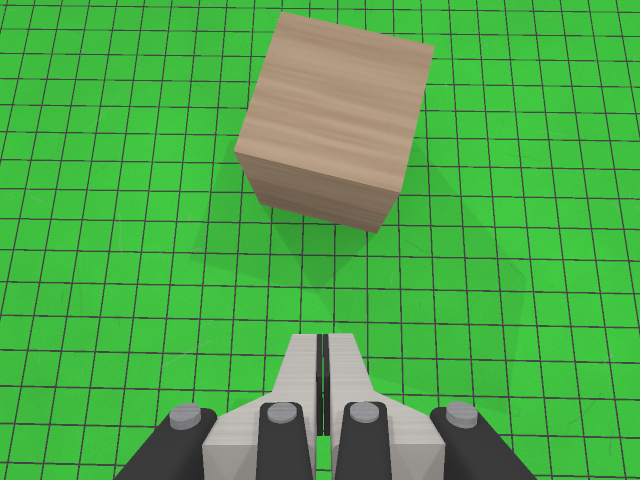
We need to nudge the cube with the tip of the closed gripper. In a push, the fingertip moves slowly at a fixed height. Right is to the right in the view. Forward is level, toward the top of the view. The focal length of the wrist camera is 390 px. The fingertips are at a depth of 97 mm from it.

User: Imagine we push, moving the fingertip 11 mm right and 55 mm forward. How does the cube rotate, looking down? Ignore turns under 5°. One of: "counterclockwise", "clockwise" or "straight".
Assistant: counterclockwise
